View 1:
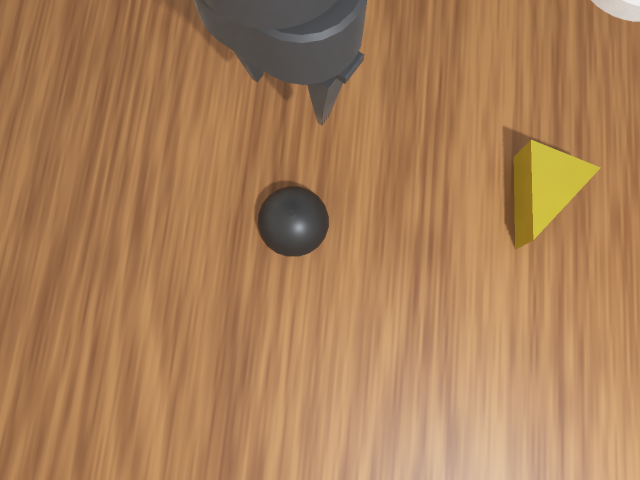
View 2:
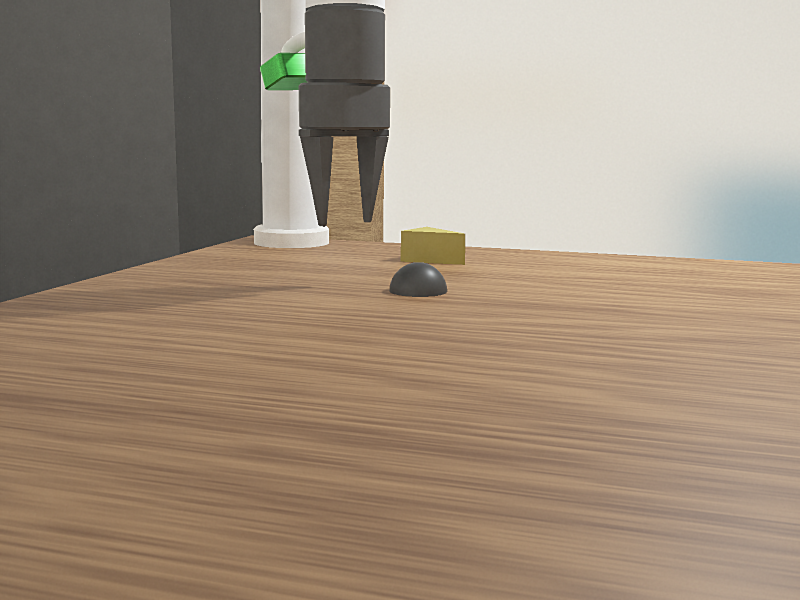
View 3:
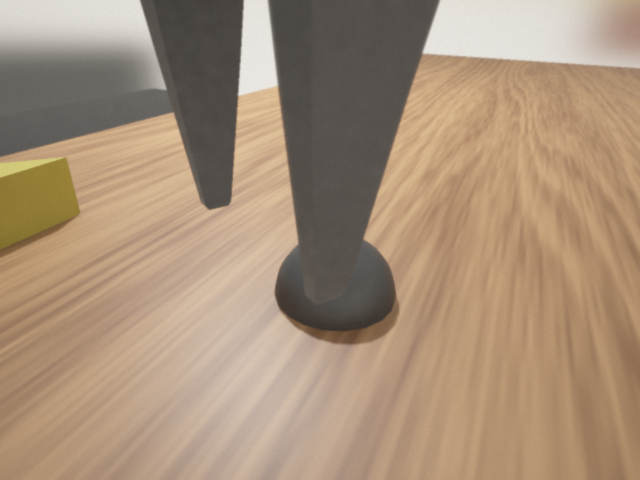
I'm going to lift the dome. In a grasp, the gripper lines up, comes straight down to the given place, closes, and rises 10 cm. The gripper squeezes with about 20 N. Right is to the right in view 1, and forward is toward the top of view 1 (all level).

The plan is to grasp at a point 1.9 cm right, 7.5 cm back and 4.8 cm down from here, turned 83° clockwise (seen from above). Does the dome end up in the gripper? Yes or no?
No
